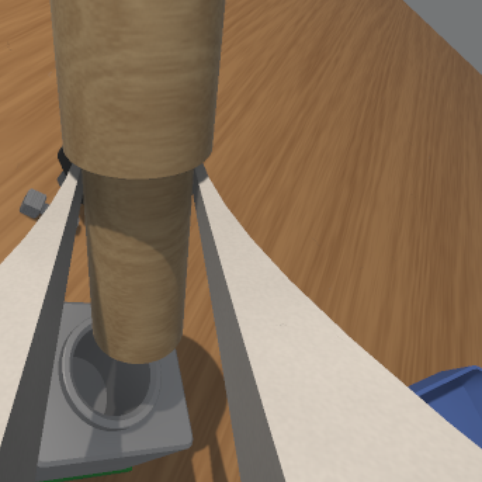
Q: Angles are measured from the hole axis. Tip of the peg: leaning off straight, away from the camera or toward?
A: Away
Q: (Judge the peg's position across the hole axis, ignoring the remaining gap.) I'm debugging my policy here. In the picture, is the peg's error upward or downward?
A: Upward
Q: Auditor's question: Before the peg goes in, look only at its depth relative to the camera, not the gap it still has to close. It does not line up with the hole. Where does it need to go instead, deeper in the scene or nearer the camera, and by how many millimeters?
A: Nearer the camera, 4.6 mm
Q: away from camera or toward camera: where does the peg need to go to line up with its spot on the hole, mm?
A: toward camera, 4.6 mm
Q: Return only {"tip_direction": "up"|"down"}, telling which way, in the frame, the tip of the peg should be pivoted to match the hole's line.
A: {"tip_direction": "up"}
